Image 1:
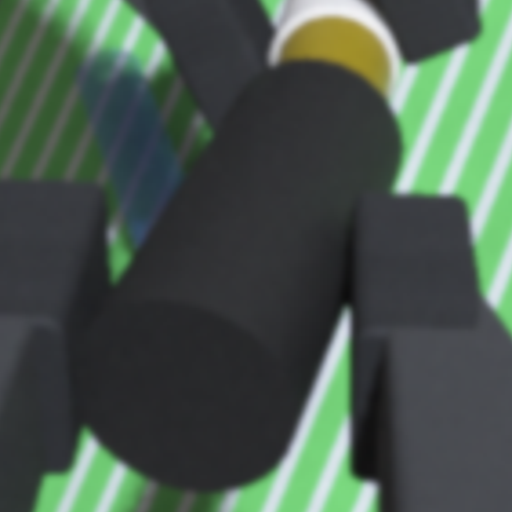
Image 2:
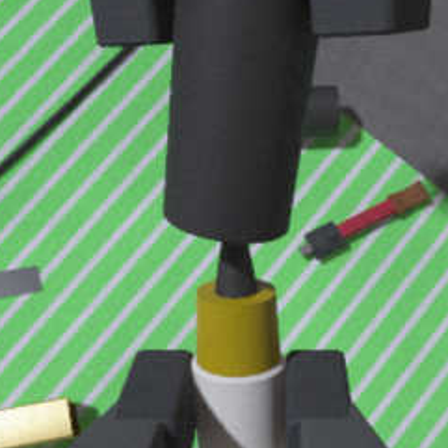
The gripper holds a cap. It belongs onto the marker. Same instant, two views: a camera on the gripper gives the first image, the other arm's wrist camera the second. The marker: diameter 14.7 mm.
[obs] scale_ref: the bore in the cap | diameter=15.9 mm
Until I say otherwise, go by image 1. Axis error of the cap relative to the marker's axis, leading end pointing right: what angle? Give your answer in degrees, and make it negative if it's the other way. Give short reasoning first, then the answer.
Leading end at [317, 139]
30 mm back along its center line: [239, 288]
If it were straight, that would be at [290, 286]
The difference has a component of 49.9 px left
At about 11.05 px/mm, that's 49.9 / 11.05 = 4.5 mm
Its back end leans asin(4.5 / 30) = 9° that way, so its leading end points right
So: 9

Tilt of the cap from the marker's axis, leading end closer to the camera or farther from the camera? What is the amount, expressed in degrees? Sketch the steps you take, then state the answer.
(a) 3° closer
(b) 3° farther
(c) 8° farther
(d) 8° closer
Leading end at [317, 139]
30 mm back along its center line: [239, 288]
If it were straight, that would be at [290, 286]
The difference has a component of 13.0 px farther from the camera
At about 9.31 px/mm, that's 13.0 / 9.31 = 1.4 mm
Its back end leans asin(1.4 / 30) = 3° that way, so its leading end points closer to the camera
So: a

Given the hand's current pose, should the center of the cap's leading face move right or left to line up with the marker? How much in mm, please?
right, 0.6 mm

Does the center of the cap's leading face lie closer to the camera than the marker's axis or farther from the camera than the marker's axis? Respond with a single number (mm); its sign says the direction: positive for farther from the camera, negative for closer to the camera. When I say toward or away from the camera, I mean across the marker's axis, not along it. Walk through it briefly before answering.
Image 1: leading end at [317, 139], marker at [321, 144]
Image 2: leading end at [226, 221], marker at [234, 241]
Let g be the gap along the axis, d the offset away from image 1's camera, and s the offset to the right in image 1
s ≈ -0.6 mm
In image 1 it looks -0.4 mm out along the axis: 0.45 g + 0.89 d = -0.4
In image 2 it looks 3.2 mm out along the axis: 0.96 g + 0.23 d + 0.18 s = 3.2
Solving: g = 4.0 mm, d = -2.5 mm
So: -2.5
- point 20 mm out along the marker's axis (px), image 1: [306, 233]
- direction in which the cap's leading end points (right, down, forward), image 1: [0.19, -0.53, 0.82]
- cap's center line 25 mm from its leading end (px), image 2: [245, 43]
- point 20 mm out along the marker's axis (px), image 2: [229, 108]
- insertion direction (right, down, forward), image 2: [-0.01, 0.88, 0.48]
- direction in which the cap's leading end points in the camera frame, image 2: [-0.16, 0.84, 0.51]
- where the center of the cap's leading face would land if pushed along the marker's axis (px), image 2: [227, 246]
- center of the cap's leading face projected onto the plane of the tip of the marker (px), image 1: [320, 123]
